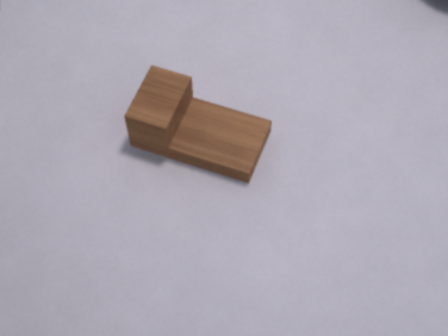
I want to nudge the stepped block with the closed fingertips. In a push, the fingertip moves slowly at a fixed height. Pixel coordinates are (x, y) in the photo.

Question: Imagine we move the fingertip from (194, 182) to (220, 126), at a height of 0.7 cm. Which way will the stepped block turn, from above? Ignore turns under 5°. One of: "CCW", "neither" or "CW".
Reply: CCW
